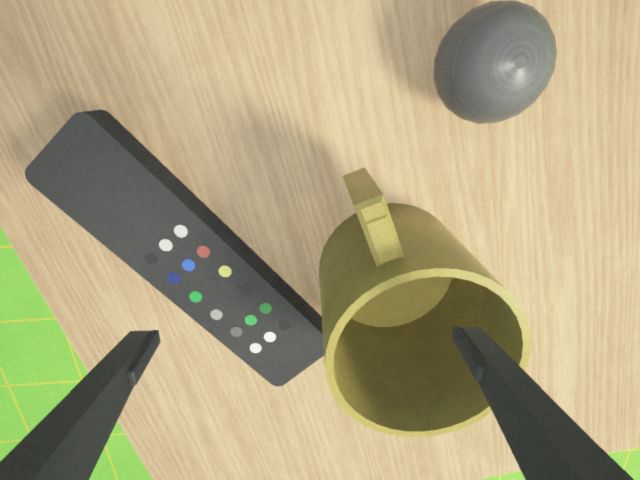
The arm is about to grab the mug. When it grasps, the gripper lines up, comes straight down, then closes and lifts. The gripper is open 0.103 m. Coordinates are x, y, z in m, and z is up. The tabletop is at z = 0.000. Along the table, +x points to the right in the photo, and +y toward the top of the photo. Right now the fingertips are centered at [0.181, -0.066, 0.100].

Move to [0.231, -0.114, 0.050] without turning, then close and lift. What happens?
It's held firmly, and lifts cleanly.
